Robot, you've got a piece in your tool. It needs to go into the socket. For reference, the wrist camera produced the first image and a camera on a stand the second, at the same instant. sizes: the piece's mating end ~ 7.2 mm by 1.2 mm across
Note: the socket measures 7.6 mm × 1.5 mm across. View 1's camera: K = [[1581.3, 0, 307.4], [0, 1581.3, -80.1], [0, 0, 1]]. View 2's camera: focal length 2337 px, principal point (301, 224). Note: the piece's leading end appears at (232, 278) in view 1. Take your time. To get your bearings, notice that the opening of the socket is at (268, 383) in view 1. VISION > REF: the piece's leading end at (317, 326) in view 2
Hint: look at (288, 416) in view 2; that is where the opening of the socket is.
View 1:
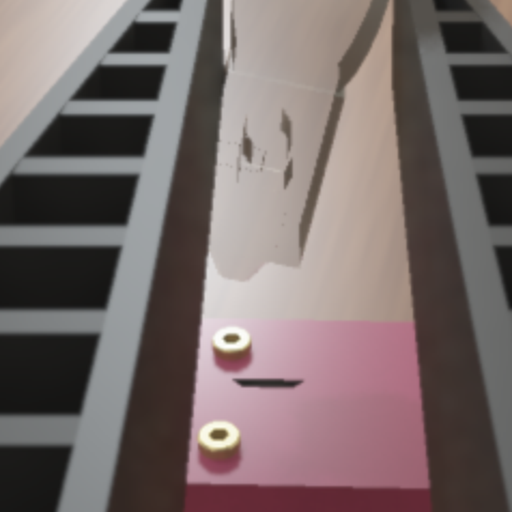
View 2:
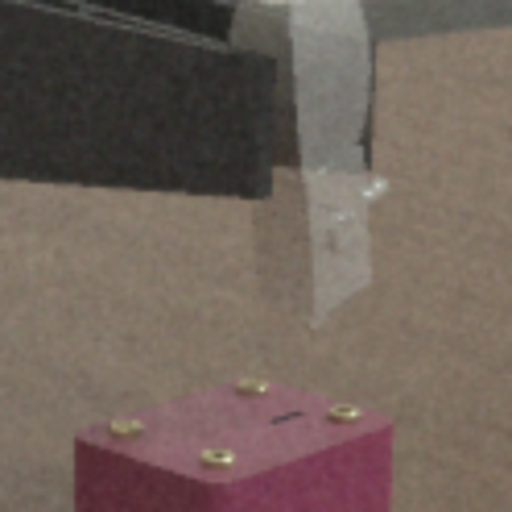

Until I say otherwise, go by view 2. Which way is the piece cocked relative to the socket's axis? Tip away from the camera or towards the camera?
Away

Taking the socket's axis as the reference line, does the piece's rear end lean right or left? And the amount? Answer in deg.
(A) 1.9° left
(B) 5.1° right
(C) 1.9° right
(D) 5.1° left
D

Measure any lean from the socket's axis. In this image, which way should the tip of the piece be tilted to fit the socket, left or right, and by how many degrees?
Left, 5.1 degrees

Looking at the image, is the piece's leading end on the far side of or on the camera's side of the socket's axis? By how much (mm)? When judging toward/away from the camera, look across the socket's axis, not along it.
2 mm to the far side

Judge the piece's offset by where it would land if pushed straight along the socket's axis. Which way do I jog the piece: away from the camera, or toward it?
toward

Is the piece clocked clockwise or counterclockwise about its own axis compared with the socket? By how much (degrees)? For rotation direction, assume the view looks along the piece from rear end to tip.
1.9° counterclockwise
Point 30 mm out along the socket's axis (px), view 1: (265, 128)
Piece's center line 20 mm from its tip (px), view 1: (277, 103)
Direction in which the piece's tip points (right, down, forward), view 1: [-0.24, 0.93, 0.27]
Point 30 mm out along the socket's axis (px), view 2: (294, 187)
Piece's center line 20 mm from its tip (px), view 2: (307, 185)
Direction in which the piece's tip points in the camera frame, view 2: [0.07, 0.89, 0.45]
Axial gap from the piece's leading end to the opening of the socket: 12 mm
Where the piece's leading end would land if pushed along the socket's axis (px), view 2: (315, 413)
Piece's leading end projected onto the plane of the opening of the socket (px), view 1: (234, 373)

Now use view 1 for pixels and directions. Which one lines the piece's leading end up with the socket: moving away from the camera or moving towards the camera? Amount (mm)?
2 mm towards

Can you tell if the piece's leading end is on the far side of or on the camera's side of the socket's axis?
Far side
